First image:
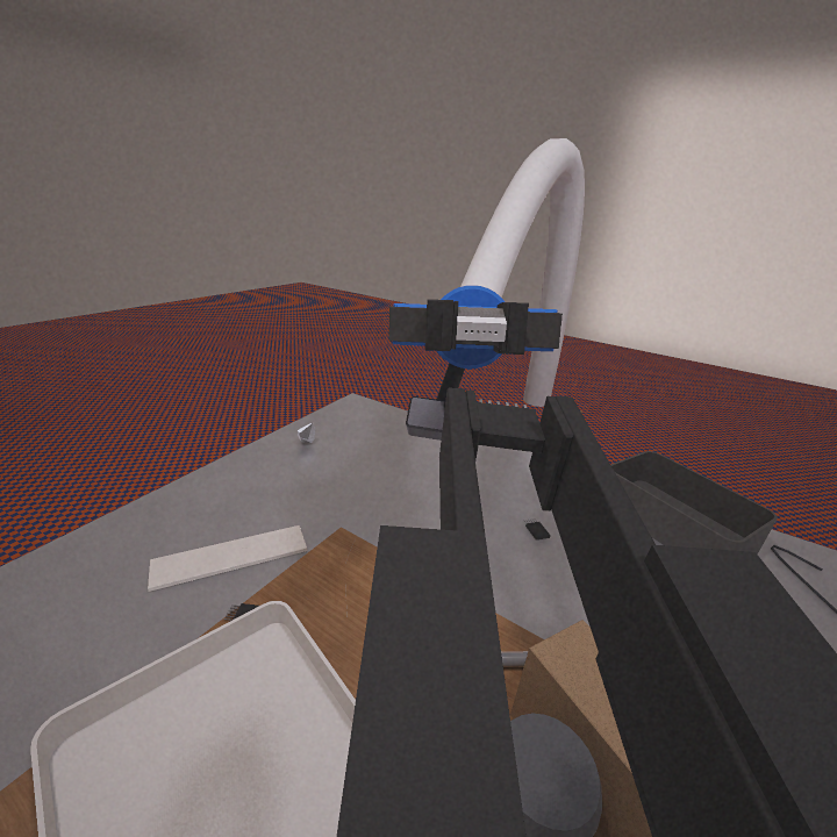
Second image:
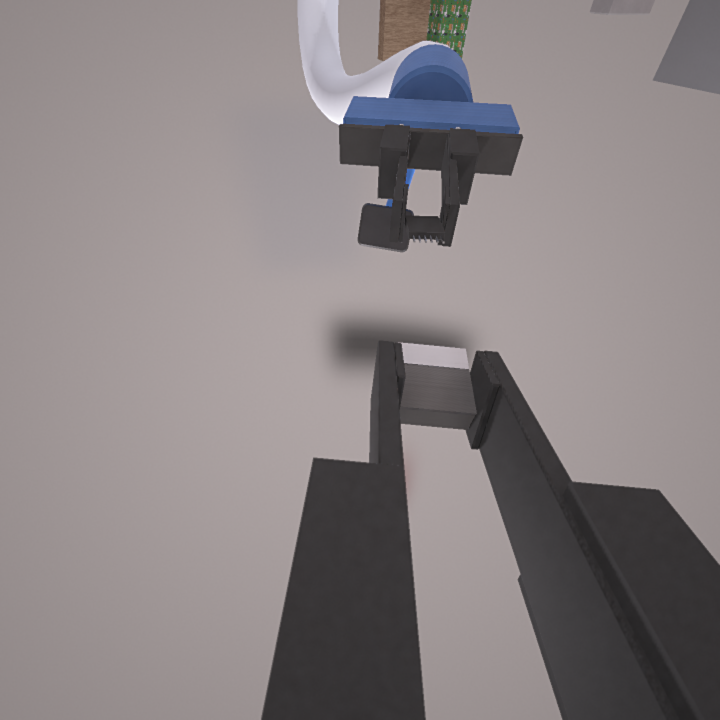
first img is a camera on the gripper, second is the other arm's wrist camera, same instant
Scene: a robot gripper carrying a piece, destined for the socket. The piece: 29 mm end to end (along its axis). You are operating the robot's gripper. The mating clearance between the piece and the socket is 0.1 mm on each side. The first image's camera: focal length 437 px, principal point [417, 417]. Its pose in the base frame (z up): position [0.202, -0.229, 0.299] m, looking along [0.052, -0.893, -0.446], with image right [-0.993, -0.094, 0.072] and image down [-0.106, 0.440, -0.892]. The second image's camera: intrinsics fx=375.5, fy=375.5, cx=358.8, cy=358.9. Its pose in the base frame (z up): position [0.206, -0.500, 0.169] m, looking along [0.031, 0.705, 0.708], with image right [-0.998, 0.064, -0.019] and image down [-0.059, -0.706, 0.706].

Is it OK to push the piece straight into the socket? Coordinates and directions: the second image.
No. Tilt the piece's tail end 4.9° to the right and 8.4° toward the viewer, pivoting on its tip. Turn it 3.1° anticlockwise, as seen from its tail end. Shift the piece 4 mm to the left and 2 mm toward the viewer. Then guide it straight in.
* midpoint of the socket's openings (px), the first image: [481, 331]
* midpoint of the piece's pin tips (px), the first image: [502, 403]
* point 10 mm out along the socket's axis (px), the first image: [481, 339]
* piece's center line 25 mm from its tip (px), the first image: [507, 435]
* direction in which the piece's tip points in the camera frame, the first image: [0.14, -0.34, 0.93]
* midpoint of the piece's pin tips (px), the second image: [429, 242]
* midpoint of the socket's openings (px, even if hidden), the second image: [429, 354]
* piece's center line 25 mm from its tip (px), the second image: [422, 222]
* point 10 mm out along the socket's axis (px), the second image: [427, 332]
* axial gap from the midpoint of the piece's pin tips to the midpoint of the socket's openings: 68 mm
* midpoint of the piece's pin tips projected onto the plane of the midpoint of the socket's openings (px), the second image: [441, 357]
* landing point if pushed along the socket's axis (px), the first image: [491, 329]
